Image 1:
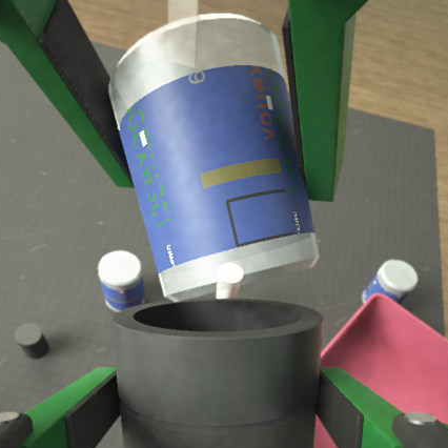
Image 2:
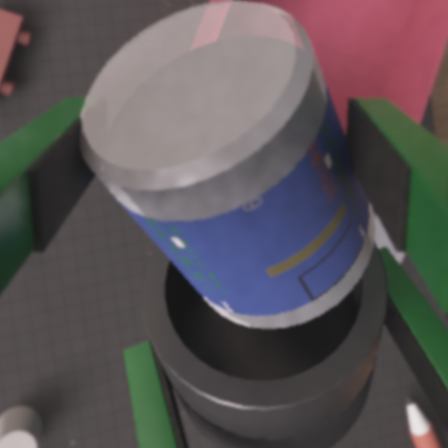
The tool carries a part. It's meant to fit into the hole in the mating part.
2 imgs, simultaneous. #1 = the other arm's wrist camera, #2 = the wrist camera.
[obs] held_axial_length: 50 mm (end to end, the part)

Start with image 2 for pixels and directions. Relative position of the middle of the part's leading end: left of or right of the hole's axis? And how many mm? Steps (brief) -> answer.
Leading end at [282, 239], hole at [262, 277]
Gap along the axis ≈ 6.7 mm
Pushed straight in, it lands at [284, 255]
Its miss has a component of 23.4 px right
Scale that way ≈ 4.58 px/mm
Offset = 23.4 / 4.58 = 5.1 mm
So: 5.1 mm right
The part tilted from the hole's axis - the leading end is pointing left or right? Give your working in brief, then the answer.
Leading end at [282, 239]
50 mm back along its center line: [186, 78]
If it were straight, that would be at [271, 70]
The difference has a component of 85.6 px left
At about 6.46 px/mm, that's 85.6 / 6.46 = 13.3 mm
Its tail end leans asin(13.3 / 50) = 15° that way, so its leading end points right
So: right
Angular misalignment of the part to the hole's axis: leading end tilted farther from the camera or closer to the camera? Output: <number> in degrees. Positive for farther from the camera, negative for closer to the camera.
-2
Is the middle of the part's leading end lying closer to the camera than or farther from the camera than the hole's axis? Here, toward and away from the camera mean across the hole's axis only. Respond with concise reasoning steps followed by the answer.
Image 2: leading end at [282, 239], hole at [262, 277]
Image 1: leading end at [242, 284], hole at [218, 313]
Let g be the gap along the axis, d the offset away from image 2's camera, and s the offset to the right in image 2
s ≈ 5.1 mm
In image 2 it looks 7.2 mm out along the axis: 0.46 g + 0.89 d - 0.04 s = 7.2
In image 1 it looks 7.2 mm out along the axis: 0.98 g + 0.17 d - 0.06 s = 7.2
Solving: g = 6.8 mm, d = 4.8 mm
So: farther
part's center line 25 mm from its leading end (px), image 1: [218, 183]
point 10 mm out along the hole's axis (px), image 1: [217, 273]
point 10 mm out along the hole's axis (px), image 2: [259, 254]
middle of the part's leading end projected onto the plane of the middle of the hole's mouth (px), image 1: [242, 311]
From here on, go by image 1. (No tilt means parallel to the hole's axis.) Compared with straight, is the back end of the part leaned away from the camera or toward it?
Away from the camera
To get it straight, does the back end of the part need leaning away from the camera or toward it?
Toward the camera
